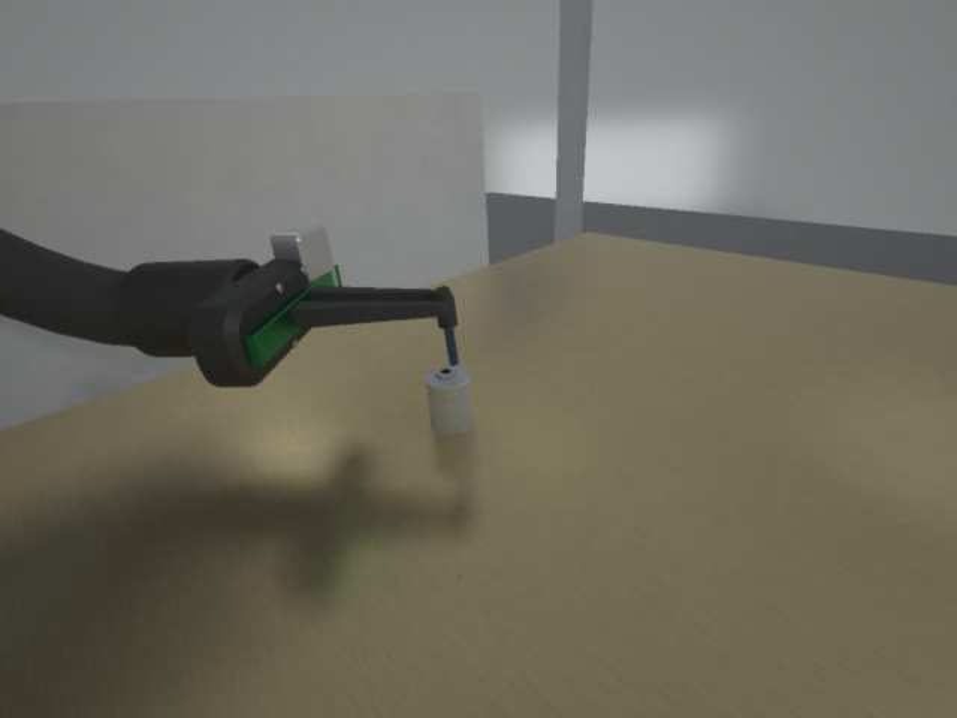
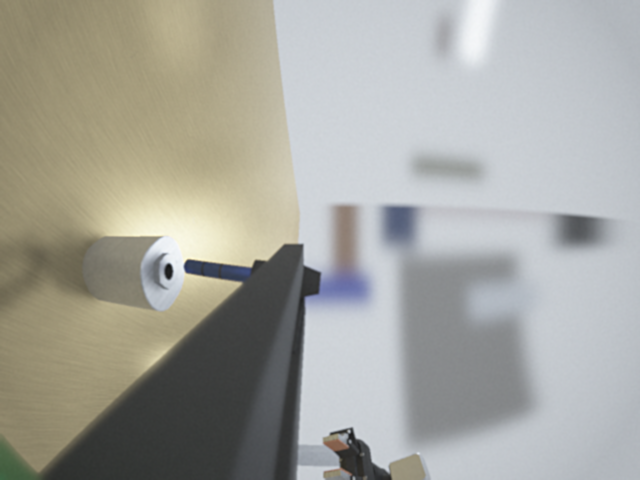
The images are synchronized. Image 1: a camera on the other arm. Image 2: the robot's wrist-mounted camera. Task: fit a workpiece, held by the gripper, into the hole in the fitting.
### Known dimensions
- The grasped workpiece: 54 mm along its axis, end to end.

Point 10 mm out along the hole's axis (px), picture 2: (189, 272)
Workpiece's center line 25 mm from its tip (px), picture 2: (242, 274)
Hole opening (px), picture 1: (445, 371)
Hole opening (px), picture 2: (168, 271)

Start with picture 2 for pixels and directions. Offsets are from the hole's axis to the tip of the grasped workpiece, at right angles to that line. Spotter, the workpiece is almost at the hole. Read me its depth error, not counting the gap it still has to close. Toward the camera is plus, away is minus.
-5.4 mm
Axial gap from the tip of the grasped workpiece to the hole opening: 4.9 mm
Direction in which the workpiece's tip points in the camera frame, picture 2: [-1.00, -0.09, 0.02]
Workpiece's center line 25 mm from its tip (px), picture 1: (449, 331)
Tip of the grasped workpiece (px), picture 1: (454, 364)
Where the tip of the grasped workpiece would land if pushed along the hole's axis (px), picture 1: (454, 370)
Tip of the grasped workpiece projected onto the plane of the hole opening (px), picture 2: (176, 265)
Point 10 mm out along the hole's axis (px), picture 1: (444, 358)

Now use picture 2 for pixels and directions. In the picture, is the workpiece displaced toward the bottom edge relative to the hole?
No

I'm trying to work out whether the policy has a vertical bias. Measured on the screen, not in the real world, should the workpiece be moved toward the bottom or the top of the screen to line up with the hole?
Bottom
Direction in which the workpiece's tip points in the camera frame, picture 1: [0.10, 0.84, 0.54]
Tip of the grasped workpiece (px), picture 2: (185, 265)

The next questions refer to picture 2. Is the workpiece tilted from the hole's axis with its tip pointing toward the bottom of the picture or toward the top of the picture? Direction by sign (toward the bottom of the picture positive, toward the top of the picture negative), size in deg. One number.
-5

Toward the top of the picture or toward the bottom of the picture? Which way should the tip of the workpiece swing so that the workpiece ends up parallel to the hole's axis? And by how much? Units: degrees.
5° down

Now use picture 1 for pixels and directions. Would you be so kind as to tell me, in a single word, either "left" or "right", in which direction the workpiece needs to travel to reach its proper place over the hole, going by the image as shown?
left

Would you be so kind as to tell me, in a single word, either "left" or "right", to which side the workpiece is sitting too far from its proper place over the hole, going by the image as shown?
right
